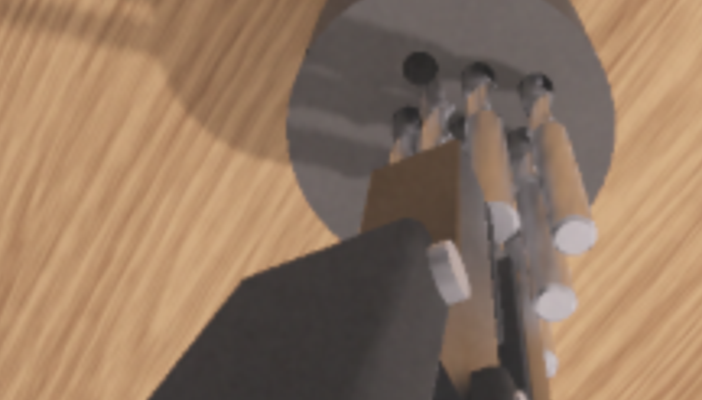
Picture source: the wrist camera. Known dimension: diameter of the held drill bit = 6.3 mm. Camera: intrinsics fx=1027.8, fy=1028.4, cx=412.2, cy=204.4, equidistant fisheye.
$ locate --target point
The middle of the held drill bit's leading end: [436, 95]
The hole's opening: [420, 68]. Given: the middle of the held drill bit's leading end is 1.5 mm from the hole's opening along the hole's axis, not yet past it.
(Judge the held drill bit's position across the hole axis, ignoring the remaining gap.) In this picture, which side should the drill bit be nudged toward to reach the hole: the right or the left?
It should be nudged toward the left.
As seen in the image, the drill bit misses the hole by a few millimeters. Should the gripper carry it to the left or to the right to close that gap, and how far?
To the left, 3 mm
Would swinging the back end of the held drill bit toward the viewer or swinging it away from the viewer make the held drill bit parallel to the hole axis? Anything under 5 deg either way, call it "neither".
neither
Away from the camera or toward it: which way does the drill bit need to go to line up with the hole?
toward
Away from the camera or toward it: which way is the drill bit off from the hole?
away
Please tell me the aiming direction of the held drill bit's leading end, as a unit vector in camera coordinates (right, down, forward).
[0.00, -0.44, 0.90]
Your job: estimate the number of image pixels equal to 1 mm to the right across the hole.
5.5
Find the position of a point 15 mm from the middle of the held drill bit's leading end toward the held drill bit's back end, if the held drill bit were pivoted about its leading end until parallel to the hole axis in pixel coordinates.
[436, 126]
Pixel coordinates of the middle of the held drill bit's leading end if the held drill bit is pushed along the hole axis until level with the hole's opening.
[436, 92]
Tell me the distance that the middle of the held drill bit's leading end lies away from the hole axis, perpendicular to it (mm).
6 mm
